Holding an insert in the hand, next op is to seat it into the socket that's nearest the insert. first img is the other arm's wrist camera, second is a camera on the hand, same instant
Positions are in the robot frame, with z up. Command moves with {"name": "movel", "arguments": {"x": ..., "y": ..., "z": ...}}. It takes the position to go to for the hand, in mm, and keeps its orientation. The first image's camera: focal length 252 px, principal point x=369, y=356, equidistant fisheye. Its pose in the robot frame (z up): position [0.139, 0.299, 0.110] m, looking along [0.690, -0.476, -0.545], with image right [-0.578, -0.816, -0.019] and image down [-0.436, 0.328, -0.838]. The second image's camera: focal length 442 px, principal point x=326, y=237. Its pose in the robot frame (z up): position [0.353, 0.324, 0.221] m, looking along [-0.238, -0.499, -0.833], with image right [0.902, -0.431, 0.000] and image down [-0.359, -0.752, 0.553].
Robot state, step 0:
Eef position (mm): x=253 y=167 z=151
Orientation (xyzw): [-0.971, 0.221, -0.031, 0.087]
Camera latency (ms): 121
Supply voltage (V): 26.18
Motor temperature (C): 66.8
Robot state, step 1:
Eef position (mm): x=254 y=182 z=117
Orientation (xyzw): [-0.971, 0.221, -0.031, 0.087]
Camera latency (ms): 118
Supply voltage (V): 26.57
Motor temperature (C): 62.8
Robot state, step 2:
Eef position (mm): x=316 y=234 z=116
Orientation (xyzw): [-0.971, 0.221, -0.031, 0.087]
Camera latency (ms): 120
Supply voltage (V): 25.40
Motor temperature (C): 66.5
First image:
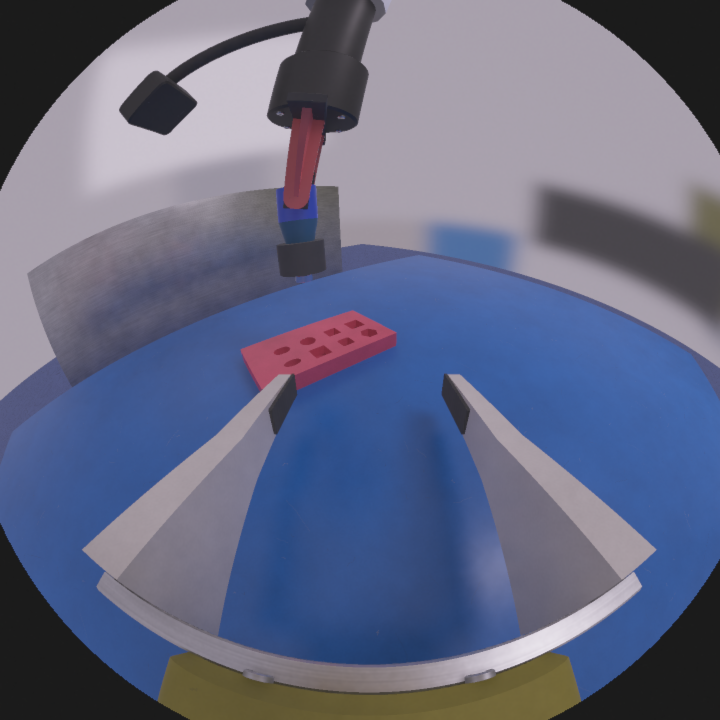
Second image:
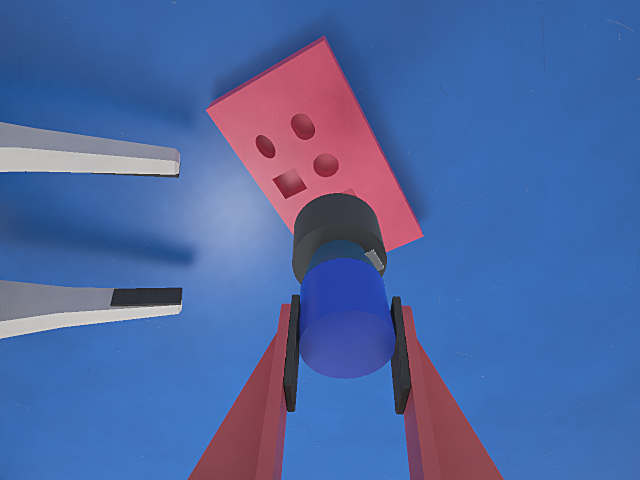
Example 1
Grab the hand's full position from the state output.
x=316 y=234 z=116

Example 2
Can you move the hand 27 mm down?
{"name": "movel", "arguments": {"x": 316, "y": 234, "z": 89}}

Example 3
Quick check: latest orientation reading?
[-0.971, 0.221, -0.031, 0.087]
